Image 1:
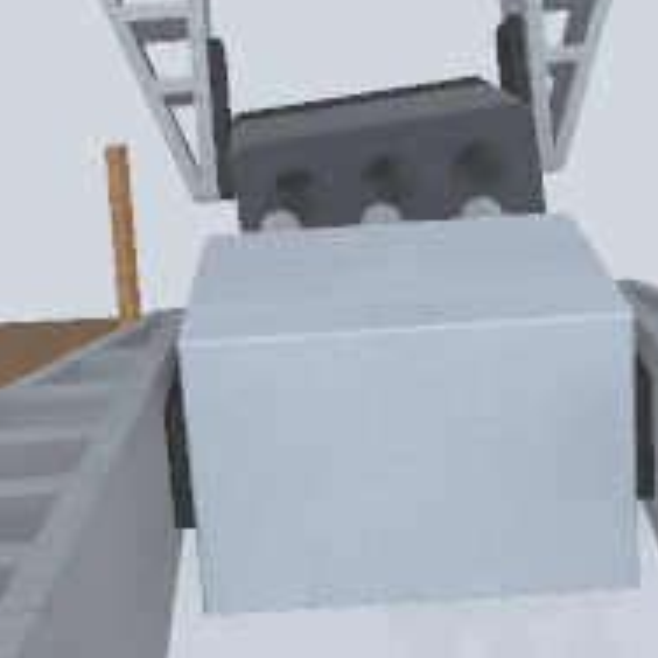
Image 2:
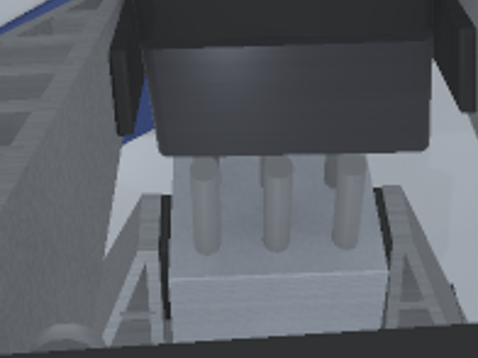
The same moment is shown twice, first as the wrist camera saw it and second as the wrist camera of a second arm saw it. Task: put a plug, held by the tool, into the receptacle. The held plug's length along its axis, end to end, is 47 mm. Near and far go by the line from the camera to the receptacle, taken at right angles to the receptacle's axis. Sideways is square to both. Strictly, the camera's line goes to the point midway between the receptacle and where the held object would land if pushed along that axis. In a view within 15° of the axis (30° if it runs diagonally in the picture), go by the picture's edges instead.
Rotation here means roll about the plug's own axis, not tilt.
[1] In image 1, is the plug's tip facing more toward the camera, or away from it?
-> away
